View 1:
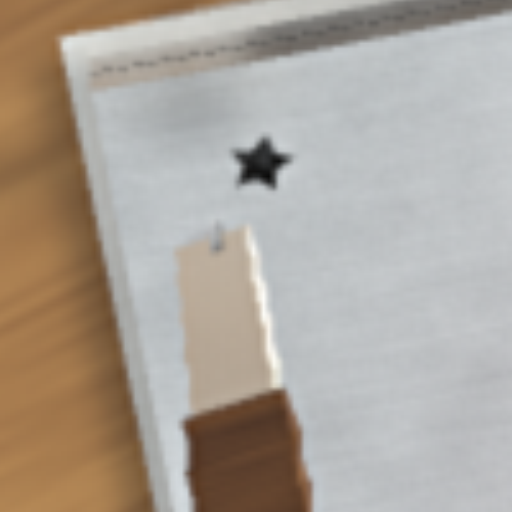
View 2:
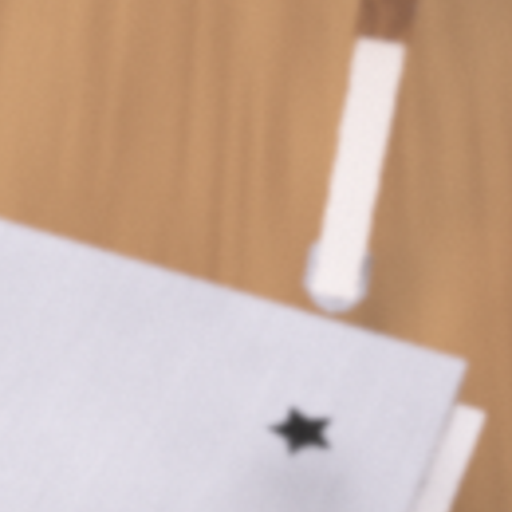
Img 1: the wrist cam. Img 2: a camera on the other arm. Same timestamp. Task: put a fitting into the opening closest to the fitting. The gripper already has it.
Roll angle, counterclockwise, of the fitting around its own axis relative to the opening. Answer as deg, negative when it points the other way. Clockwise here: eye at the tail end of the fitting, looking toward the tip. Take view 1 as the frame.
10
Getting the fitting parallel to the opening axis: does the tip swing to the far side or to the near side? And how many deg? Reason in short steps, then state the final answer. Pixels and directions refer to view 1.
Tip at [212, 230]
30 mm back along its center line: [237, 397]
If it were straight, that would be at [240, 400]
The difference has a component of 3.6 px to the near side
At about 9.06 px/mm, that's 3.6 / 9.06 = 0.4 mm
Its tail end leans asin(0.4 / 30) = 1° that way, so its tip points to the far side
=> near side, 1°
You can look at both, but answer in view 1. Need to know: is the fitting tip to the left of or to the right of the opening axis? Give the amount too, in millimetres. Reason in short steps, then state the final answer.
Tip at [212, 230], opening at [260, 164]
Gap along the axis ≈ 11.6 mm
Pushed straight in, it lands at [204, 178]
Its miss has a component of 58.6 px left
Scale that way ≈ 9.11 px/mm
Offset = 58.6 / 9.11 = 6.4 mm
=> left, 6.4 mm
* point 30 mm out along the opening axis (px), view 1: [296, 311]
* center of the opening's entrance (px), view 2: [302, 431]
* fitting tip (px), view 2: [331, 305]
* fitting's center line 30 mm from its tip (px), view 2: [379, 51]
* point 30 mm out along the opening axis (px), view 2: [340, 199]
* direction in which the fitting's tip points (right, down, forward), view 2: [-0.02, 0.72, 0.70]
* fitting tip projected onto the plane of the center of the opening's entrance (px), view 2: [317, 388]
